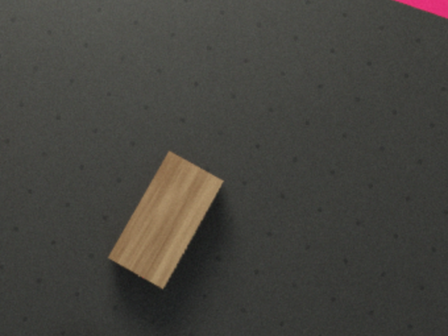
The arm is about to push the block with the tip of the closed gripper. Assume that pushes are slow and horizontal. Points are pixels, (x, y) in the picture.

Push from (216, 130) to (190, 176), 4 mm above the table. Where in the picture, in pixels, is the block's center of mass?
(166, 220)

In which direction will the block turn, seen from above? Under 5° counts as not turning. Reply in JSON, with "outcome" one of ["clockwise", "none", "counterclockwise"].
{"outcome": "none"}
